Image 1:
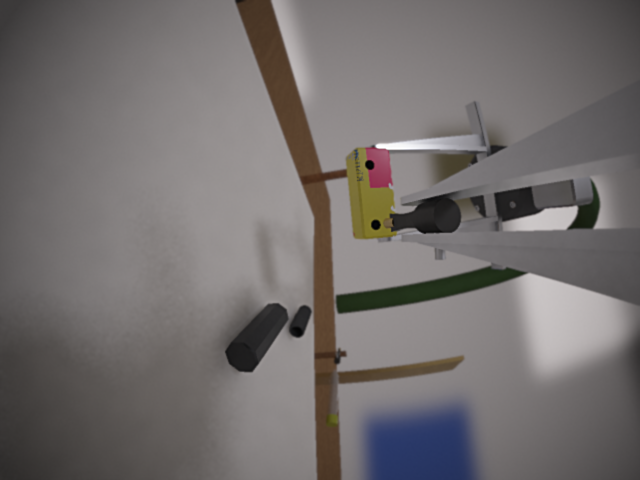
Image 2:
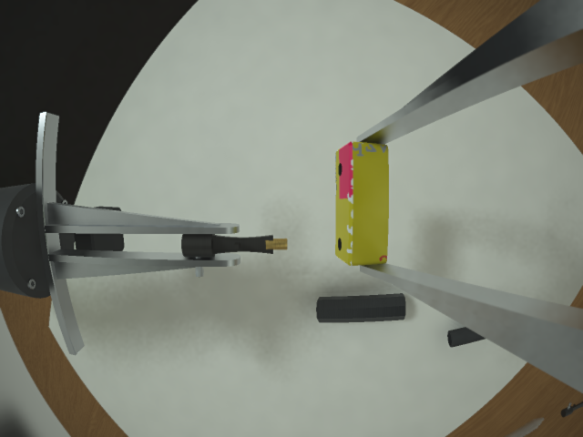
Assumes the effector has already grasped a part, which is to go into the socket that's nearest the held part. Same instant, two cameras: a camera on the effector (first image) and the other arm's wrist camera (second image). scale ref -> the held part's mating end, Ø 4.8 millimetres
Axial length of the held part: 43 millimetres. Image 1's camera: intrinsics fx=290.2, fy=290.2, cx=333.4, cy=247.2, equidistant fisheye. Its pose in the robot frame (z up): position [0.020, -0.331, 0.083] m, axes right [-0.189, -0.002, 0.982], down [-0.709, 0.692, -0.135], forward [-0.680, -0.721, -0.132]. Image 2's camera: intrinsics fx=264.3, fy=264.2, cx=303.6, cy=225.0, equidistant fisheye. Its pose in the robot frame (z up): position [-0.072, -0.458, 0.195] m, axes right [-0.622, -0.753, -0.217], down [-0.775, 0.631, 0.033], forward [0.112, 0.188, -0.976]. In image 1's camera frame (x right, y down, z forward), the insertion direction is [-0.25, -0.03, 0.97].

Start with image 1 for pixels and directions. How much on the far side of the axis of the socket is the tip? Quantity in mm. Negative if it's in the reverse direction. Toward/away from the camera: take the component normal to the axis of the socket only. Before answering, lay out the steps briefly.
Image 1: tip at [388, 223], socket at [375, 224]
Image 2: tip at [287, 244], socket at [339, 244]
Let g be the gap along the axis, d the offset away from image 1's camera, and s the offset downward in image 1
s ≈ -0.2 mm
In image 1 it looks 5.3 mm out along the axis: 0.39 g + 0.92 d = 5.3
In image 2 it looks 21.5 mm out along the axis: 0.96 g - 0.29 d + 0.04 s = 21.5
Solving: g = 21.4 mm, d = -3.3 mm
Final answer: -3.3
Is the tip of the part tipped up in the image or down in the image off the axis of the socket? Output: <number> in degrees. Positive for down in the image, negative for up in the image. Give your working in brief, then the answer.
Tip at [388, 223]
30 mm back along its center line: [425, 218]
If it were straight, that would be at [425, 219]
The difference has a component of 1.0 px up in the image
At about 2.96 px/mm, that's 1.0 / 2.96 = 0.3 mm
Its tail end leans asin(0.3 / 30) = 1° that way, so its tip points down in the image
Final answer: 1
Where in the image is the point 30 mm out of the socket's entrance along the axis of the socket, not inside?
[404, 222]
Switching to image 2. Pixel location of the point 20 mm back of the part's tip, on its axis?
[238, 244]
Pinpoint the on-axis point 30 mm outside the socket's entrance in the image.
[266, 246]
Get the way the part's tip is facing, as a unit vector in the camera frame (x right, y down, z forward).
[0.99, 0.00, 0.16]
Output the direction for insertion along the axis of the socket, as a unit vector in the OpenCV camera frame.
[0.99, -0.01, 0.16]
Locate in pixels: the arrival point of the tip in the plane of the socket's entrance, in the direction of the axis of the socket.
[337, 242]
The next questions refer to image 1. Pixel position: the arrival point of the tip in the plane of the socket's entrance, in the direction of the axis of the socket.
[369, 225]
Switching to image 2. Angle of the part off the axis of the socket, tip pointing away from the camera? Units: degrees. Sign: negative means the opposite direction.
0
